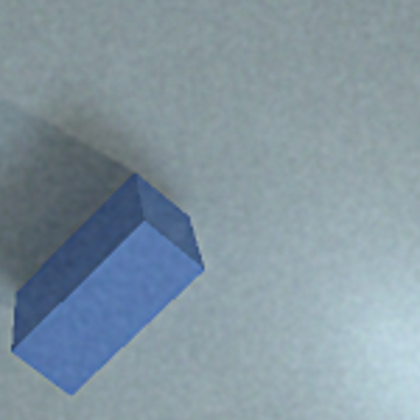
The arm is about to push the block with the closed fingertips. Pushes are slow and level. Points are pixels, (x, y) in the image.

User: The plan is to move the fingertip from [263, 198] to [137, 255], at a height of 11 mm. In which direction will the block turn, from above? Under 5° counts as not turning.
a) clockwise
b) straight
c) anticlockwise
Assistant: b
